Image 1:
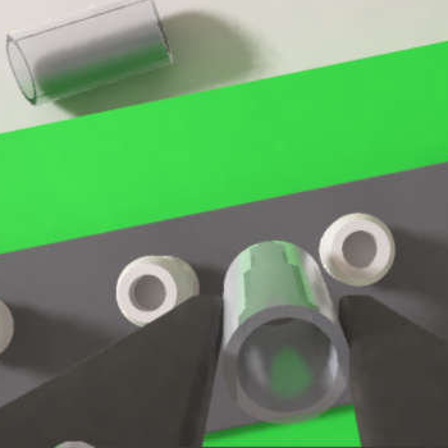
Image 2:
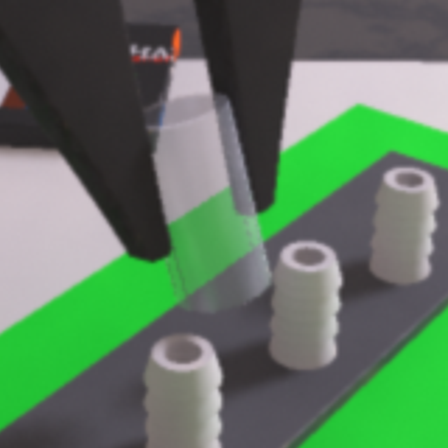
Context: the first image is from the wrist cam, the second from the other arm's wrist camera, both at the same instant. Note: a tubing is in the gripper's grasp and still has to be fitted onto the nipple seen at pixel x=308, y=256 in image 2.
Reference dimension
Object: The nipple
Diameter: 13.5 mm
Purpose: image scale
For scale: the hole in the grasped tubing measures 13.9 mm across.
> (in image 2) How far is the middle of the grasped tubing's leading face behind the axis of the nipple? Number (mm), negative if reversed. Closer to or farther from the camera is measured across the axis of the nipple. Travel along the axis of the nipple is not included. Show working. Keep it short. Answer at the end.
Leading end at (223, 289), nipple at (308, 256)
Gap along the axis ≈ 2.6 mm
Pushed straight on, it lands at (223, 301)
Its miss has a component of 48.7 px toward the viewer
Scale that way ≈ 2.92 px/mm
Offset = 48.7 / 2.92 = 16.7 mm
Final answer: -16.7
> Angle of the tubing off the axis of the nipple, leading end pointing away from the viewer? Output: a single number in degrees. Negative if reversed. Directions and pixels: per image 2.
-8
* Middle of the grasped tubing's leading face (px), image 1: (273, 288)
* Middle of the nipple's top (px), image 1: (147, 293)
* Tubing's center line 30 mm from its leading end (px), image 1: (285, 354)
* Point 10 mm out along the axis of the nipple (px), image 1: (136, 295)
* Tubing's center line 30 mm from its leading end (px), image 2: (183, 134)
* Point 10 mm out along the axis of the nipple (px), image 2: (311, 211)
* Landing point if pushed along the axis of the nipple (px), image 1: (274, 287)
